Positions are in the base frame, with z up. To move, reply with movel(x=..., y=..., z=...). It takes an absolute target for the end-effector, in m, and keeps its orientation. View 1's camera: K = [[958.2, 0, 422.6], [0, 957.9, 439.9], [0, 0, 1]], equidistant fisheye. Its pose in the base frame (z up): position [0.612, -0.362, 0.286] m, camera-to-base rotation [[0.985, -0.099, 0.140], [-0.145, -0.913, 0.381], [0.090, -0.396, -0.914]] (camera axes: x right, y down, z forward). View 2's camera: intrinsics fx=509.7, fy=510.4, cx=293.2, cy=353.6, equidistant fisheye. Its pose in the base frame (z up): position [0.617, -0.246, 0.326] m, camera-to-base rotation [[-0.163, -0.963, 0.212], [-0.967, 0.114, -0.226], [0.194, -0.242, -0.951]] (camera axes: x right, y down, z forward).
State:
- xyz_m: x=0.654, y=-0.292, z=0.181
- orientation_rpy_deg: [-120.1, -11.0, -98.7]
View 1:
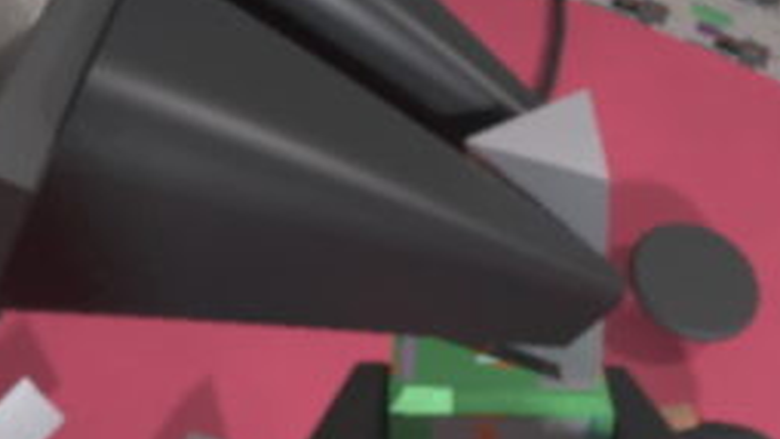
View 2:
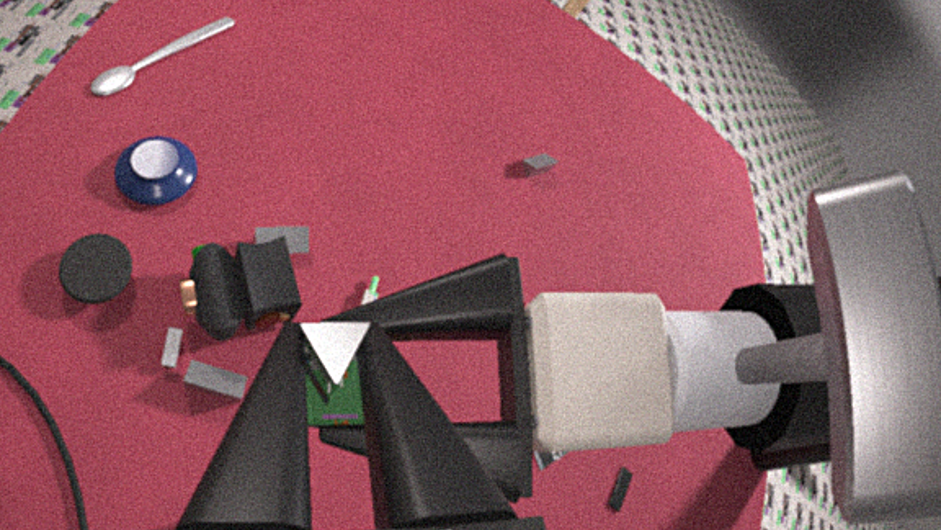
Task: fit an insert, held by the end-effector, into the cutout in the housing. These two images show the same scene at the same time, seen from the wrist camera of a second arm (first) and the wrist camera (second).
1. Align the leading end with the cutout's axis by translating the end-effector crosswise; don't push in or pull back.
movel(x=0.648, y=-0.290, z=0.180)
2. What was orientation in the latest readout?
[-120.1, -11.0, -98.7]
